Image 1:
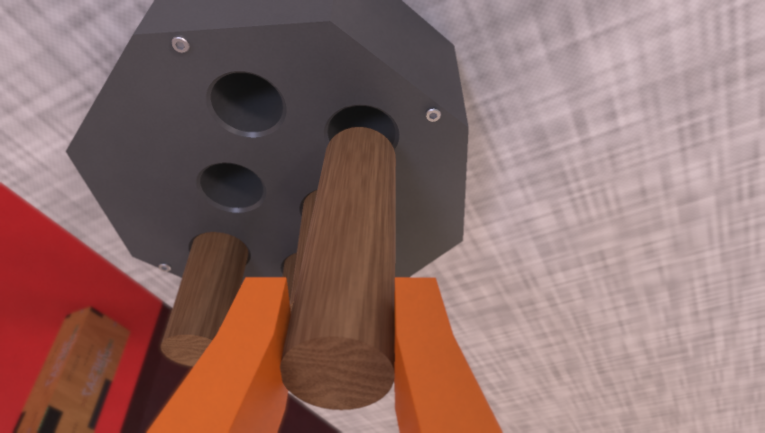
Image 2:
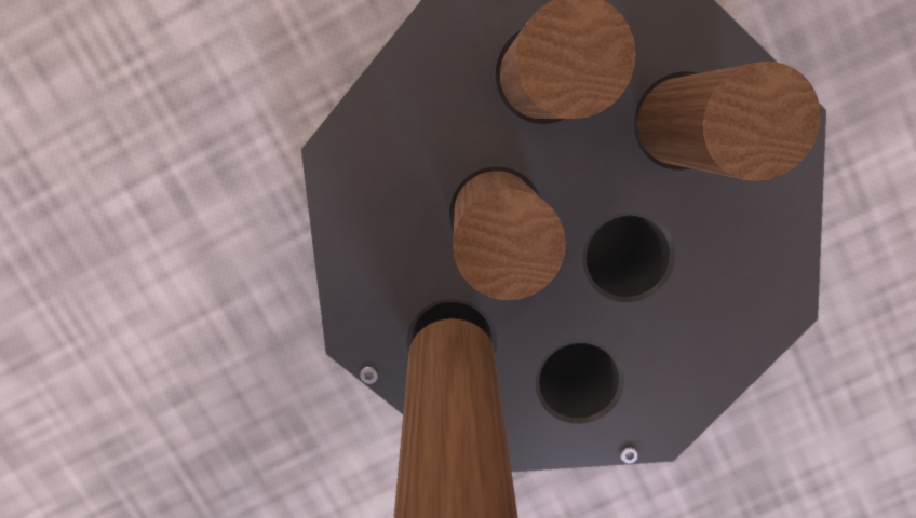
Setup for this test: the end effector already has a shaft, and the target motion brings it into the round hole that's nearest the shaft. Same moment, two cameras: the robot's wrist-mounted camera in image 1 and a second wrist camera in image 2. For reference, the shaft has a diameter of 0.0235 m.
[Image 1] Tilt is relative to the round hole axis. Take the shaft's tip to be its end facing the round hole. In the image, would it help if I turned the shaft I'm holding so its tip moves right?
No
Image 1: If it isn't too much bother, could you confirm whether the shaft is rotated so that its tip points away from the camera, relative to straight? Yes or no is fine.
Yes
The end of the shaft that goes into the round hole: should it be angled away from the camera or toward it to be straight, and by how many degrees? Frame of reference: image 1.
Toward the camera, 10.3°
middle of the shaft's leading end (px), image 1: (360, 159)
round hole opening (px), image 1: (361, 135)
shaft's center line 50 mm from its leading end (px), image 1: (349, 256)
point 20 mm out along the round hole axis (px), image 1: (359, 174)
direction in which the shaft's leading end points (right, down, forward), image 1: [0.02, -0.59, 0.81]
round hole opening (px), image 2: (451, 342)
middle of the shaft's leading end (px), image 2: (451, 357)
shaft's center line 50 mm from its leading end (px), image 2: (454, 485)
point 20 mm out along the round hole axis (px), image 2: (451, 367)
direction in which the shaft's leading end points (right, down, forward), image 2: [-0.02, -0.38, 0.93]
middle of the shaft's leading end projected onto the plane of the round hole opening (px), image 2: (452, 342)
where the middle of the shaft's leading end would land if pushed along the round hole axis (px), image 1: (361, 135)
